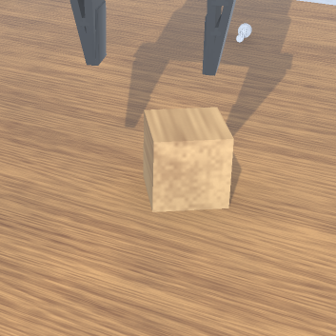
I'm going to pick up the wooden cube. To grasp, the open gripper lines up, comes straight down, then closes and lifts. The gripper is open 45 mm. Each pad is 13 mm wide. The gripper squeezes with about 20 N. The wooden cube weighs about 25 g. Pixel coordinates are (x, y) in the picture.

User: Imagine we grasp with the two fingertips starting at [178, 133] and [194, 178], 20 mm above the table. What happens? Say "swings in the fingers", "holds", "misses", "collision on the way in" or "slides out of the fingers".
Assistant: holds
